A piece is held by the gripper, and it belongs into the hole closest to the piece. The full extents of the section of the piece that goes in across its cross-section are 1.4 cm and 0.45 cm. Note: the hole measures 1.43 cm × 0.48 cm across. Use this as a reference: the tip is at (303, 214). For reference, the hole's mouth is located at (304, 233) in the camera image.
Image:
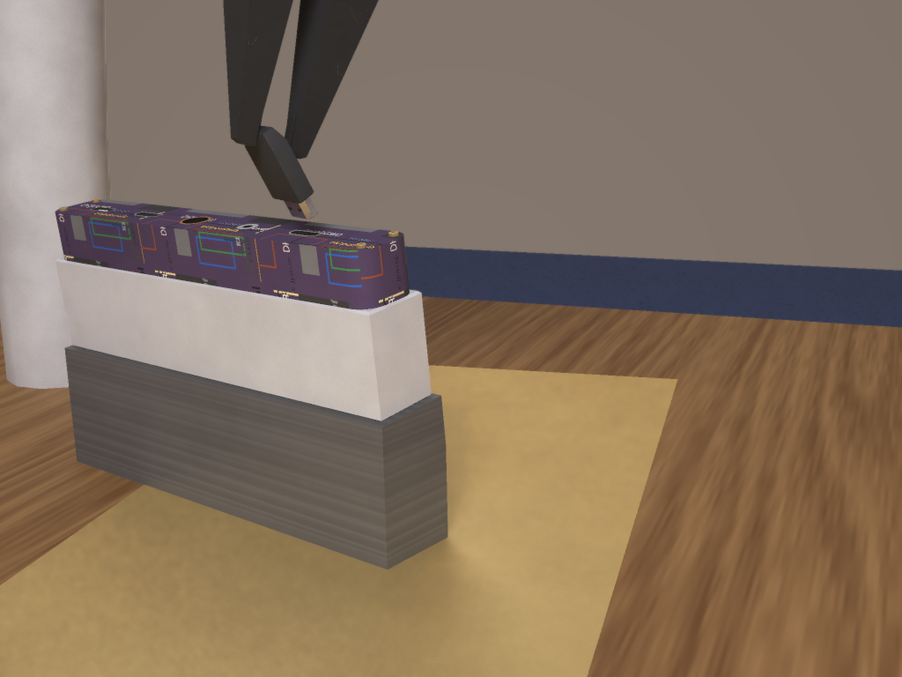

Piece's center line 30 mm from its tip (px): (269, 149)
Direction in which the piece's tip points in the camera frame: [0.36, 0.75, 0.55]
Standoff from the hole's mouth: 8.6 mm
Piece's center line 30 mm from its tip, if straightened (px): (293, 137)
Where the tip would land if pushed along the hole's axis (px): (306, 236)
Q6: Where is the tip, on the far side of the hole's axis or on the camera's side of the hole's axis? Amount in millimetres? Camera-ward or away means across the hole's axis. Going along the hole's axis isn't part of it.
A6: Camera's side, 5.5 mm
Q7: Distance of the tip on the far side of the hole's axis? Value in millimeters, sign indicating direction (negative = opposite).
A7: -5.5
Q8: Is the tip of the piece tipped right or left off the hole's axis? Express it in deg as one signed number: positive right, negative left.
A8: 19
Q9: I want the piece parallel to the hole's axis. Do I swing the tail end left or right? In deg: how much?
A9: Right, 19°
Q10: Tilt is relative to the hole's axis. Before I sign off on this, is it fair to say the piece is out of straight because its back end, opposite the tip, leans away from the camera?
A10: No
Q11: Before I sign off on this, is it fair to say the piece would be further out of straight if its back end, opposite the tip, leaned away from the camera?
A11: No
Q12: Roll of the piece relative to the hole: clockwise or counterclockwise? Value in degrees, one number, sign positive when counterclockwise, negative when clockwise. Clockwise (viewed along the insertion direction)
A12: -9
